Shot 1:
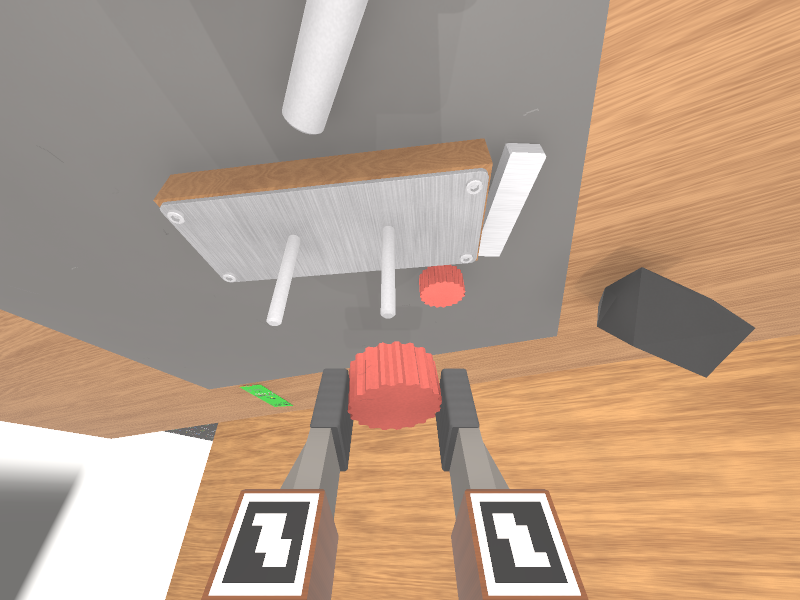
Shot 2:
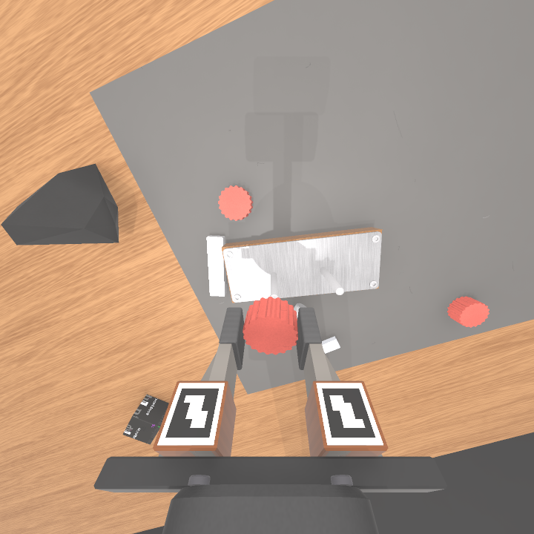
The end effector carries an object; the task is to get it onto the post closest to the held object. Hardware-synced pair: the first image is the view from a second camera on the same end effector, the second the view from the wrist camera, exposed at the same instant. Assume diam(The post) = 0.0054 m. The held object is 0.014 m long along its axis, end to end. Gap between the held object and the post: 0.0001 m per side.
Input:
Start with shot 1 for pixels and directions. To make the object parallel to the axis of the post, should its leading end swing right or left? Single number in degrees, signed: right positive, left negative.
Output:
4
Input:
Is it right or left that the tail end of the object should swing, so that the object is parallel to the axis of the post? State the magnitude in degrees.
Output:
left, 4 degrees
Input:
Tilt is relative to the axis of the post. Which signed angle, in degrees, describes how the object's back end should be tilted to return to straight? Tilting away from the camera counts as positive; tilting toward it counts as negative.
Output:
+12°
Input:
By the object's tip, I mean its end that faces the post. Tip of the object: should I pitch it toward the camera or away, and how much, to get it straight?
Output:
Toward, 12°
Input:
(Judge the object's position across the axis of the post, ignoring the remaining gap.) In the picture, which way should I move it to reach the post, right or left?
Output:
left
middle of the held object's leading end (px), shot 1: (392, 368)
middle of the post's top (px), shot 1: (388, 315)
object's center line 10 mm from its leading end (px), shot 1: (394, 396)
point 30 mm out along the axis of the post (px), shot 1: (387, 399)
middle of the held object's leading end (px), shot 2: (271, 316)
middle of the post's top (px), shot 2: (274, 298)
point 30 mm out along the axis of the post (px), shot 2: (274, 326)
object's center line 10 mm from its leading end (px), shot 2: (270, 330)
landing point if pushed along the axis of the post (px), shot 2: (271, 299)
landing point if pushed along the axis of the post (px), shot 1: (392, 315)
